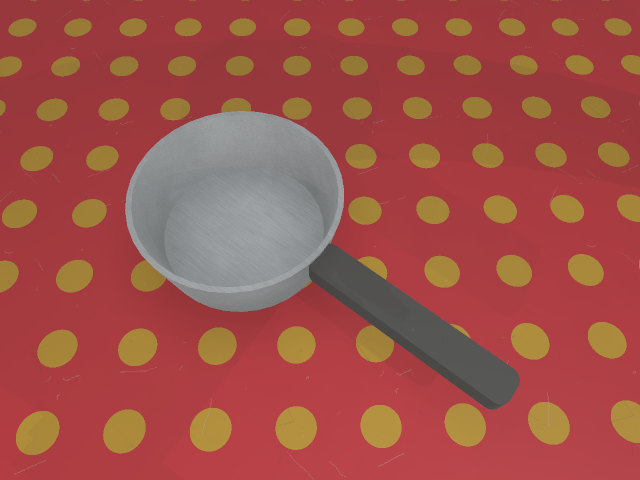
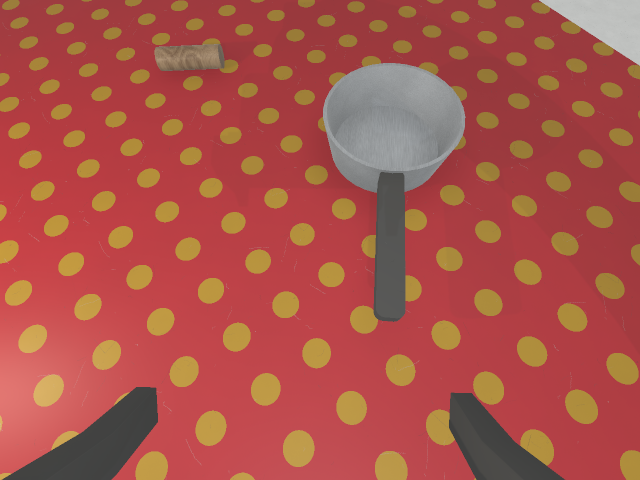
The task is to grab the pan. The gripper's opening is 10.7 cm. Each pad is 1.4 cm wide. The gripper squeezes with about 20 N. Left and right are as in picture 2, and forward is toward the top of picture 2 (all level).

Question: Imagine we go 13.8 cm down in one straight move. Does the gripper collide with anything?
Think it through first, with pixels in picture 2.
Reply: Path of the gripper's tip: (301, 407) to (315, 397)
Height above the table: 16.0 cm to 2.3 cm
Nothing is in the way.
Answer: No.
